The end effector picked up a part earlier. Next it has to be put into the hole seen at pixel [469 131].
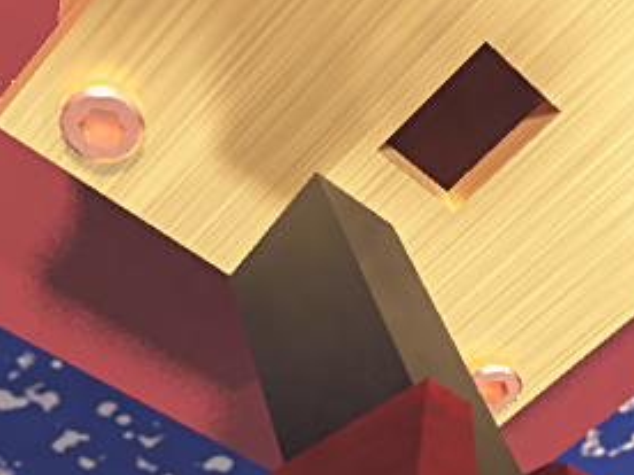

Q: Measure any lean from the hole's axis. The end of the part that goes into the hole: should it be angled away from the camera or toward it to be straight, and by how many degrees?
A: Toward the camera, 4°
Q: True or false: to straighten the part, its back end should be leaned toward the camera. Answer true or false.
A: false
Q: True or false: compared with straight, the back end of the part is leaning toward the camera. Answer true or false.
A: true
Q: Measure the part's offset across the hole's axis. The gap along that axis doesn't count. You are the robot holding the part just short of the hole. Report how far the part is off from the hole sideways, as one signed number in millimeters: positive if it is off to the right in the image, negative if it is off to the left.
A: -14 mm
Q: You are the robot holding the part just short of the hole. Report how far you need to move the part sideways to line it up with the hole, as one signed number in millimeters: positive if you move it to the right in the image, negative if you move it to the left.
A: +14 mm
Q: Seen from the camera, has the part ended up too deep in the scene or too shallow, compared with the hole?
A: Too deep
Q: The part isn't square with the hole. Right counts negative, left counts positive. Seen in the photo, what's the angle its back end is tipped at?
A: -6°
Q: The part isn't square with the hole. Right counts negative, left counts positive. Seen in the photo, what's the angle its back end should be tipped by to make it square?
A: 6°
